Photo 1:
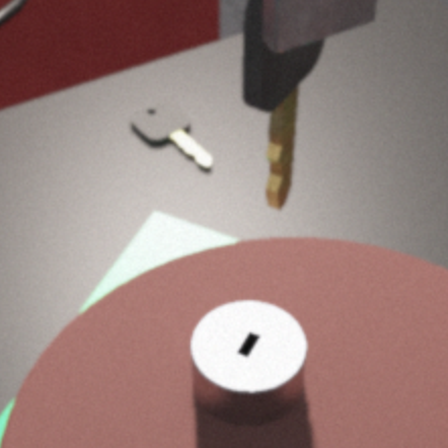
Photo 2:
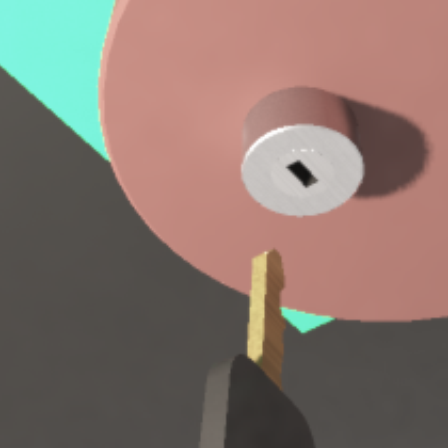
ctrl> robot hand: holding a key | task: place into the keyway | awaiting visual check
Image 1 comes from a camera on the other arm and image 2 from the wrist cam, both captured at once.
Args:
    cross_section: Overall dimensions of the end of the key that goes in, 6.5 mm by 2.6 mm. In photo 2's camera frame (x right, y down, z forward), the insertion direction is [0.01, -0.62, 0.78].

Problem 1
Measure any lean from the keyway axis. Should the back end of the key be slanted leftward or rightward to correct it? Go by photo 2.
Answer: It should be slanted rightward.
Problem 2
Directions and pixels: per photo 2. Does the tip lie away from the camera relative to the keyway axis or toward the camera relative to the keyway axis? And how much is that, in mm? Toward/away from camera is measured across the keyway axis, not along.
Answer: toward, 9 mm
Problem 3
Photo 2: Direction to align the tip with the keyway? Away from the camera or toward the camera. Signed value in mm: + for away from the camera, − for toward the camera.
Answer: 9
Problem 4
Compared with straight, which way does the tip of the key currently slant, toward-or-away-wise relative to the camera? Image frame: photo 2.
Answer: Away from the camera
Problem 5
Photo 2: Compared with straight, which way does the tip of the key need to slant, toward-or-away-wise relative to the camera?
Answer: Toward the camera
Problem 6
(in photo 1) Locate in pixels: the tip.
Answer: (276, 205)
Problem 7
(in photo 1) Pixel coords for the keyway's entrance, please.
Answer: (248, 344)
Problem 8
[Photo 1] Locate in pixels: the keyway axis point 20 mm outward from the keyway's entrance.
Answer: (250, 279)
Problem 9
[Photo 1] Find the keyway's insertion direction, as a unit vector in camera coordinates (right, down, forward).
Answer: [0.00, 0.60, 0.80]
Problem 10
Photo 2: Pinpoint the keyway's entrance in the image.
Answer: (302, 173)
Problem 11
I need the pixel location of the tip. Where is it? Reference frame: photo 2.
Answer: (271, 254)
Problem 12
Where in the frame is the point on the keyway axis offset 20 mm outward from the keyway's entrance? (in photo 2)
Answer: (307, 248)
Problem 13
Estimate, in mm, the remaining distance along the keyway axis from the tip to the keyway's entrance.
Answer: 30 mm
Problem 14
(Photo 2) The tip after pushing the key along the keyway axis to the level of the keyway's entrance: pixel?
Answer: (269, 138)
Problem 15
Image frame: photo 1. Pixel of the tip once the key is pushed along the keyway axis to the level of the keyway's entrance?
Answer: (271, 308)
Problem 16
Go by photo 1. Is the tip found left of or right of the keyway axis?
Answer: right
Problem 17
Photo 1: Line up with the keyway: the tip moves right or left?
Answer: left
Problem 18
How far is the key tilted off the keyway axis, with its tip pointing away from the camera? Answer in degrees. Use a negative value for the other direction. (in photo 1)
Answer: -3
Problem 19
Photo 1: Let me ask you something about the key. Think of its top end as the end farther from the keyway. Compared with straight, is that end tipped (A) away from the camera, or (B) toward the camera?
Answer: A
